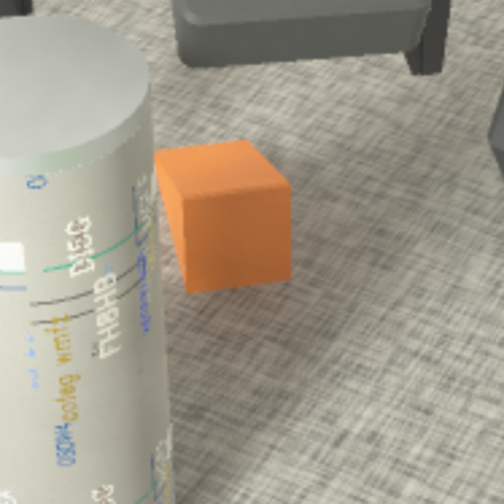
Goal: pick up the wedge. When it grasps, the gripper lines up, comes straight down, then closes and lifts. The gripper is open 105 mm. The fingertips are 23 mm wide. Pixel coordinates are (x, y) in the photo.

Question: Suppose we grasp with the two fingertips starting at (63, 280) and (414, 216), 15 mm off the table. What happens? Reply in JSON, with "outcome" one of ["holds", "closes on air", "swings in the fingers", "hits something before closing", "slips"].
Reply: {"outcome": "holds"}
